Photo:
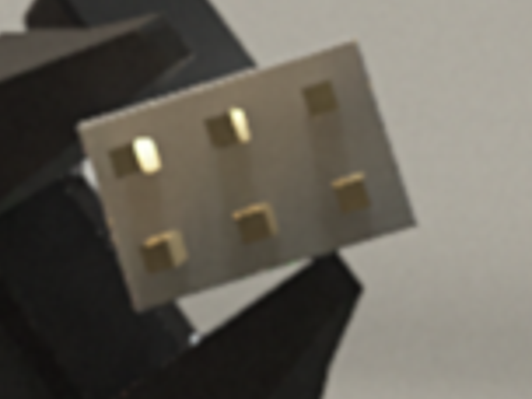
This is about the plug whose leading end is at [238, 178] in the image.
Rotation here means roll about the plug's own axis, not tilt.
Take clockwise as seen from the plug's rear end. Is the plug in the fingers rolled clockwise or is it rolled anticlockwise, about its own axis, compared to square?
anticlockwise

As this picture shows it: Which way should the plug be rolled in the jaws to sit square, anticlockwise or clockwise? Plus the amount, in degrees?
18° anticlockwise

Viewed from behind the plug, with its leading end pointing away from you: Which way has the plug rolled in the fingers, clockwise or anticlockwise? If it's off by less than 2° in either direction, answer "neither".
anticlockwise

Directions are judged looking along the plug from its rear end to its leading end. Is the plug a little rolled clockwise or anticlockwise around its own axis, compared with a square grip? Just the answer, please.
anticlockwise
